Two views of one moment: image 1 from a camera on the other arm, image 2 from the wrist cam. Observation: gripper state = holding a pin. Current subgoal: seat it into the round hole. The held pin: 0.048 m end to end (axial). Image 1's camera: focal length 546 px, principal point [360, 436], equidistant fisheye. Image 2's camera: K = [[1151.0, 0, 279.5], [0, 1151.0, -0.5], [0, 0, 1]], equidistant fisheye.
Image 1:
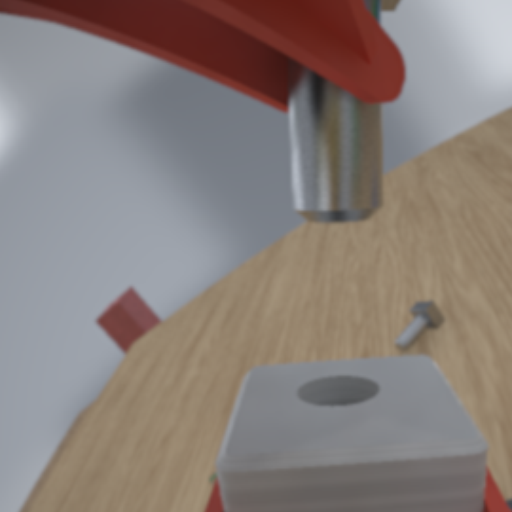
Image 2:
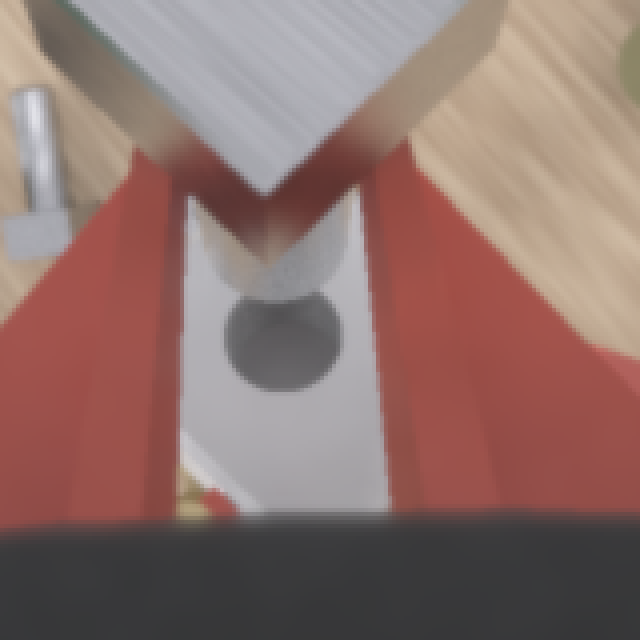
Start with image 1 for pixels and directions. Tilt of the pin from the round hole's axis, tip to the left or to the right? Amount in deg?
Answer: 1 deg left

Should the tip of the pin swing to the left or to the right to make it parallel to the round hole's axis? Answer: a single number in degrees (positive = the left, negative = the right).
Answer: -1

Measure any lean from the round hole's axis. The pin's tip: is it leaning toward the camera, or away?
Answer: away

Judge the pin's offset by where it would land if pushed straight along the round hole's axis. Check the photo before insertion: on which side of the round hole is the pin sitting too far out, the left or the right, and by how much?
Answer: The right, 1.5 mm

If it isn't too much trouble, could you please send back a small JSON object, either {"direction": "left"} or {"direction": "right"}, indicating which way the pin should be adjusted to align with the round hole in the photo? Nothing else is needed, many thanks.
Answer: {"direction": "left"}
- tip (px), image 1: [338, 219]
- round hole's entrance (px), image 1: [338, 389]
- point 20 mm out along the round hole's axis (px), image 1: [331, 268]
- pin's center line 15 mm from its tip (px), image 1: [336, 121]
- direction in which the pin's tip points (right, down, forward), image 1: [0.02, 0.88, 0.48]
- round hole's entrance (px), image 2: [283, 335]
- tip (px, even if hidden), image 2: [275, 239]
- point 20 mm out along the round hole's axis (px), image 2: [271, 278]
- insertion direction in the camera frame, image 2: [0.06, 0.55, 0.83]
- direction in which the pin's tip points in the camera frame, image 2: [0.01, 0.53, 0.85]
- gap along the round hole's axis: 27.6 mm
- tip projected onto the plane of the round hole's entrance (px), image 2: [291, 325]
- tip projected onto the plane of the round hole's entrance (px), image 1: [347, 388]
